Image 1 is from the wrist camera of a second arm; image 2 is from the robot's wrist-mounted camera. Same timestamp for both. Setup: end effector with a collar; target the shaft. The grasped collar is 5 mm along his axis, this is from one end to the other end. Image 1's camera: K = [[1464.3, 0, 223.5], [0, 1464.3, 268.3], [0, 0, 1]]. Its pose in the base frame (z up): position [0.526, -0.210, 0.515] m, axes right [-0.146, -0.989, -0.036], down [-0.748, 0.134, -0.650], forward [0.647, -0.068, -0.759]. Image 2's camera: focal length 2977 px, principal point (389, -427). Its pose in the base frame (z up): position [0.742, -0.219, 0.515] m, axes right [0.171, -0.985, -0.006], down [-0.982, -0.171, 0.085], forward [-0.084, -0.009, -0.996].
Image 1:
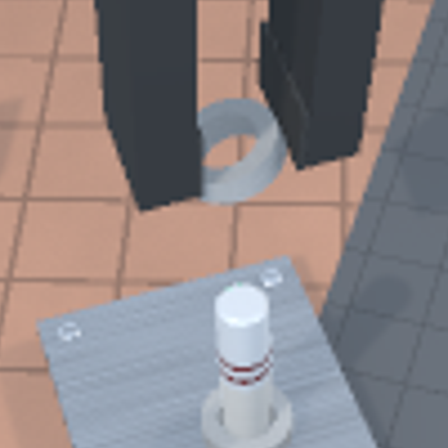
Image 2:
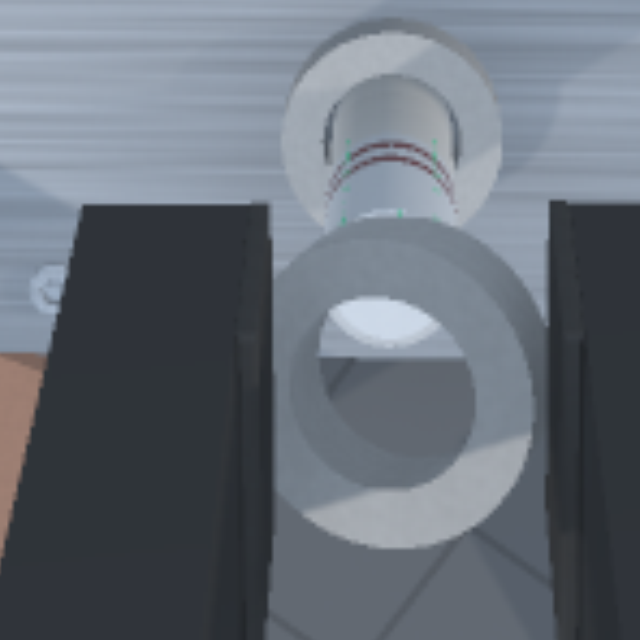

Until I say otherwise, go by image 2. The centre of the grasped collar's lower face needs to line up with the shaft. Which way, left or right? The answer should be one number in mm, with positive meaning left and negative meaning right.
1.2

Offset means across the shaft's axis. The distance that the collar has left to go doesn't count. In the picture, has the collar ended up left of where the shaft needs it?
No

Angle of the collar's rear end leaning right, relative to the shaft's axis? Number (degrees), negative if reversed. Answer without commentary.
-16

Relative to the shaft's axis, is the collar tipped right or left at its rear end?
left

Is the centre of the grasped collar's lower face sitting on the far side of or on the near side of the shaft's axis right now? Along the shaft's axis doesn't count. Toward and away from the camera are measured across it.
near side

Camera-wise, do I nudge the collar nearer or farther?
farther

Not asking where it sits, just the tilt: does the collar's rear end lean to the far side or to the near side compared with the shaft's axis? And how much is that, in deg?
near side, 1°
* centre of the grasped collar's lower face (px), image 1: (234, 161)
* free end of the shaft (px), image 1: (241, 301)
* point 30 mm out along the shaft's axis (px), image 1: (236, 176)
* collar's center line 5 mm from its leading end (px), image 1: (224, 141)
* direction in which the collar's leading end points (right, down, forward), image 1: [0.30, 0.56, 0.77]
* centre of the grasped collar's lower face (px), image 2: (408, 363)
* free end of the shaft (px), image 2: (389, 283)
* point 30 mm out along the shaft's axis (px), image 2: (386, 457)
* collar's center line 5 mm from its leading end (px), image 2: (382, 392)
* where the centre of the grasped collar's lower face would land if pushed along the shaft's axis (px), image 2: (408, 211)
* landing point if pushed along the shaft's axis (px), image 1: (239, 279)

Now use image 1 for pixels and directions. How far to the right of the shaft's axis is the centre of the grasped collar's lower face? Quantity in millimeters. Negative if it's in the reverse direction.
-0.2
